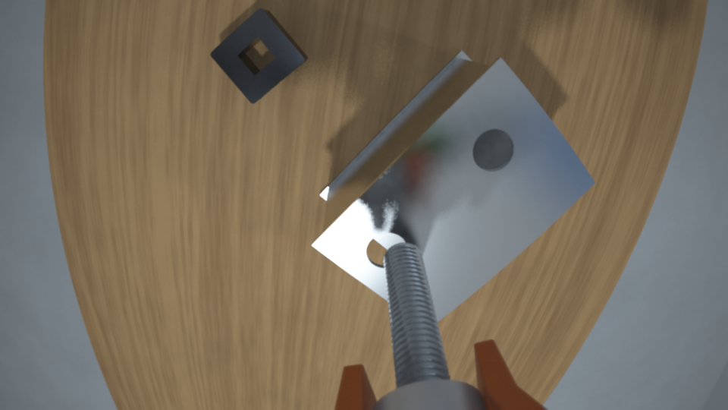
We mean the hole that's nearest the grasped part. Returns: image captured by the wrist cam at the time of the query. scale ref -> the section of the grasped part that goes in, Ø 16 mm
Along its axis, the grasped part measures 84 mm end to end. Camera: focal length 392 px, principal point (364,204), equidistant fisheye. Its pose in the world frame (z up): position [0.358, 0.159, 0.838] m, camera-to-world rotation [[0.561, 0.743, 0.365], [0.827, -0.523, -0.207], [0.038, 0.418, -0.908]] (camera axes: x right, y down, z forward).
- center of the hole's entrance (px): (386,251)
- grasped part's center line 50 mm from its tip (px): (418,352)
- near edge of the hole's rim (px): (382,233)
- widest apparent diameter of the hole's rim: 42 px
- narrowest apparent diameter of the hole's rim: 35 px
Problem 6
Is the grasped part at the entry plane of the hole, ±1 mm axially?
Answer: yes
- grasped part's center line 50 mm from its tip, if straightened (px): (422,345)
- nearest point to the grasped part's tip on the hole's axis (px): (386,251)
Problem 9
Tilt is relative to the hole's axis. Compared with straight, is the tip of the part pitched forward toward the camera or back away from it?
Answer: The tip is pitched forward toward the camera.
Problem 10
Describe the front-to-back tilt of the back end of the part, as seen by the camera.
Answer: Leaning away from the camera
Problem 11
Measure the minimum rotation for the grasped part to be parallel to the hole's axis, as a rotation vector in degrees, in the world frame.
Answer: [-3, -2, 0]
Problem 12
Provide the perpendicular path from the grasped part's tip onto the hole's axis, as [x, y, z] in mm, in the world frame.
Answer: [-6.1, -3.8, 0.0]
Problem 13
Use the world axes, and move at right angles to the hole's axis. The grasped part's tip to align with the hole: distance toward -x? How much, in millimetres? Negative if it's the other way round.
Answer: 6.1
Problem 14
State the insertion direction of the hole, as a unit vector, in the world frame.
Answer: [0.00, 0.00, -1.00]
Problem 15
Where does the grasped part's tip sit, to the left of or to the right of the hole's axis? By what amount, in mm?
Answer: right, 5.8 mm
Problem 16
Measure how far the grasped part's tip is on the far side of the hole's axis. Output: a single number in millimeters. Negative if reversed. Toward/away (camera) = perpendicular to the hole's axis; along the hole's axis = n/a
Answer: 4.2
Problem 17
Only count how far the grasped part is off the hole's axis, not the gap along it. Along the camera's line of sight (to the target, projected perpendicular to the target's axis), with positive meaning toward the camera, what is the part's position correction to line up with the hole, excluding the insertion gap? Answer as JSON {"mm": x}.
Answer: {"mm": 4.2}
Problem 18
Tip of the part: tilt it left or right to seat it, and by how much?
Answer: Left by 2°
